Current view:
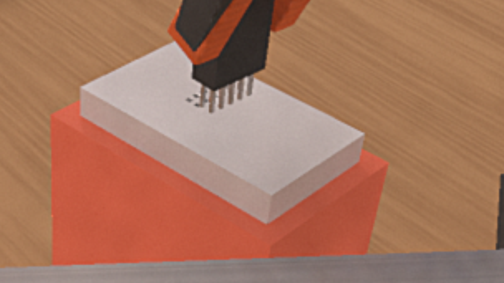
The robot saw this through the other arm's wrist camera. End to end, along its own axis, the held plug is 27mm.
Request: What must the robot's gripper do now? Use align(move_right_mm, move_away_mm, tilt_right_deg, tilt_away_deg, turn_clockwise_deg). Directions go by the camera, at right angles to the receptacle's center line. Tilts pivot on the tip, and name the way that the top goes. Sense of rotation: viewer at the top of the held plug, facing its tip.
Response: align(-3.5, 21.3, 0, 0, -5)
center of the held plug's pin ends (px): [225, 100]
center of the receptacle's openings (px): [209, 93]
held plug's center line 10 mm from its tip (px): [230, 54]
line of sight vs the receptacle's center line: 59°
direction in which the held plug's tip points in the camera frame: [-0.05, 0.76, 0.65]
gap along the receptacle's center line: 12 mm
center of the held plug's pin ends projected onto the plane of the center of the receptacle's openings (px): [219, 151]
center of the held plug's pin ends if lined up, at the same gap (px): [214, 45]
